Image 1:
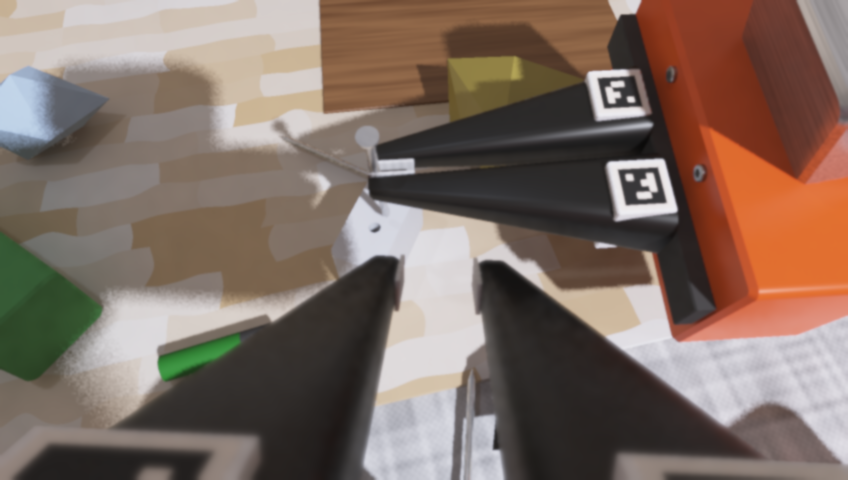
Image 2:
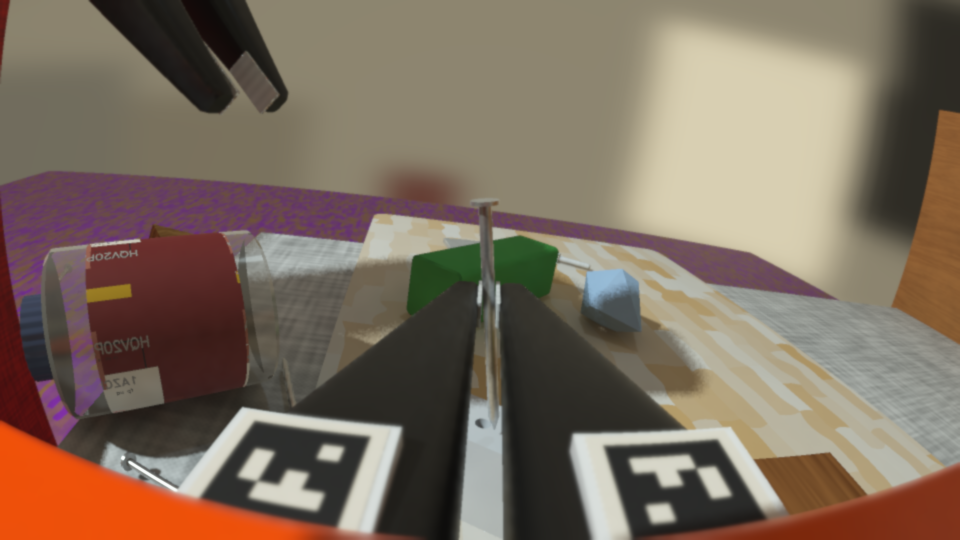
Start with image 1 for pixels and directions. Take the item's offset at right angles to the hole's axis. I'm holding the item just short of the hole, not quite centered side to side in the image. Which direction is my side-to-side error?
Rightward.
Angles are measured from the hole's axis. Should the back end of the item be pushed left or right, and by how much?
Right, 2.9°
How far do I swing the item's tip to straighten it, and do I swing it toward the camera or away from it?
11.8°, toward the camera
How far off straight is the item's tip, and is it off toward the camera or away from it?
11.8°, away from the camera
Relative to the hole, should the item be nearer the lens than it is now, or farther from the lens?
Nearer
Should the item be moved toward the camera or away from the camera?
toward the camera
